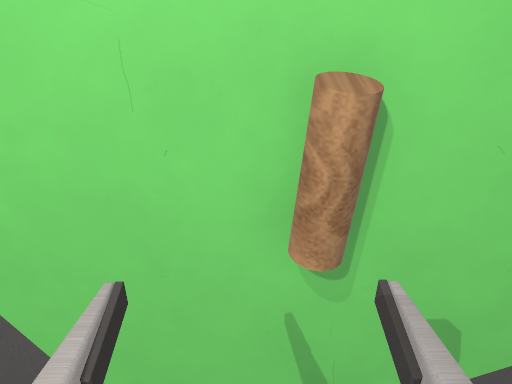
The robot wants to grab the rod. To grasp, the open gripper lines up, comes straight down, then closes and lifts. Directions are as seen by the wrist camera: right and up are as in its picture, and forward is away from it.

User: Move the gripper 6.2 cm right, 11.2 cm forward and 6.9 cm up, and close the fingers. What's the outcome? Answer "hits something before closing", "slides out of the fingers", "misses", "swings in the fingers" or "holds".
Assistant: holds

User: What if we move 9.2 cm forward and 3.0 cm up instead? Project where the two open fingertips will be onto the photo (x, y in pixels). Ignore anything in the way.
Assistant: (179, 190) and (326, 190)

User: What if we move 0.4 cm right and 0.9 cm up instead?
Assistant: (139, 260) and (388, 258)

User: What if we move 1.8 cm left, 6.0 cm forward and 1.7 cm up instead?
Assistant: (124, 220) and (296, 219)
